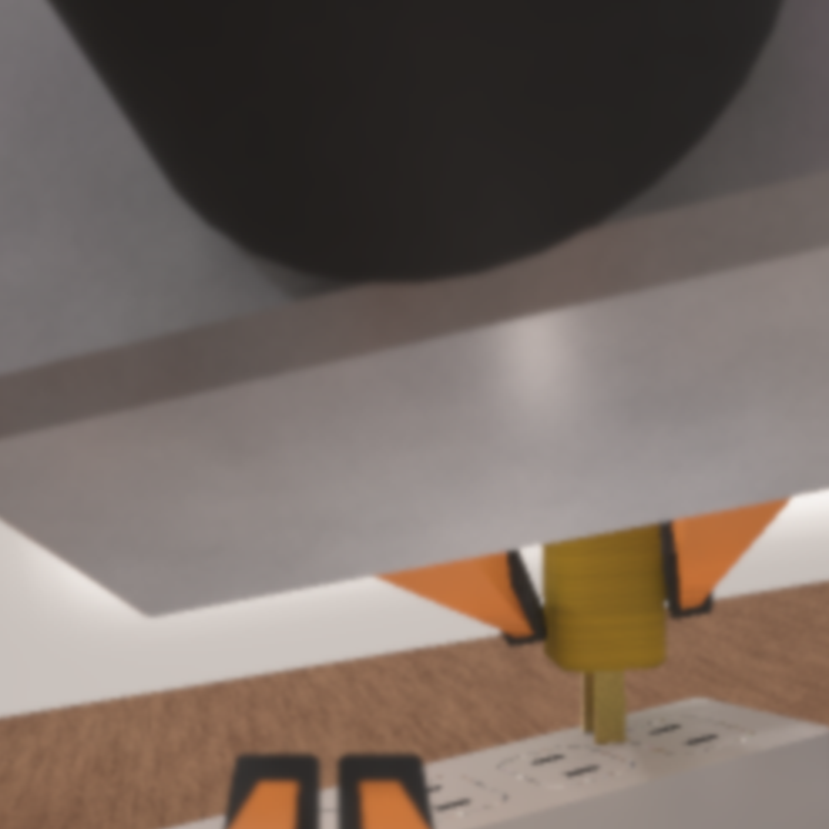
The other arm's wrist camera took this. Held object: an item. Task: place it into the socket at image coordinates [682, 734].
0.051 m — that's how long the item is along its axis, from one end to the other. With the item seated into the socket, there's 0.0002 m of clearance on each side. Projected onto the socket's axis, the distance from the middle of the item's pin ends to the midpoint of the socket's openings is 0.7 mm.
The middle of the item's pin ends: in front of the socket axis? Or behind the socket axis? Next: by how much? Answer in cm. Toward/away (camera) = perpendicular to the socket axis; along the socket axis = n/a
Unclear from this view: somewhere between 0.8 cm in front and 0.4 cm behind. I'd look again from closer, or from another side.
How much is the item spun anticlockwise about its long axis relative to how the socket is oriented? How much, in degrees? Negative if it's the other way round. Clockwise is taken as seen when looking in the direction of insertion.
-22
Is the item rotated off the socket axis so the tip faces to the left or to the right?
Left
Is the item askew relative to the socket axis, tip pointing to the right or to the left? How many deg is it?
Left, 4°
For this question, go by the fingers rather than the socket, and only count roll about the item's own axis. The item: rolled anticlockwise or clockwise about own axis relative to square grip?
Anticlockwise
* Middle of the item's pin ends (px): (603, 737)
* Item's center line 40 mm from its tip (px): (601, 549)
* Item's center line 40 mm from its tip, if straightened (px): (586, 552)
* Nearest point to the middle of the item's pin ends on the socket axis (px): (682, 731)
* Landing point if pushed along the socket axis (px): (603, 740)
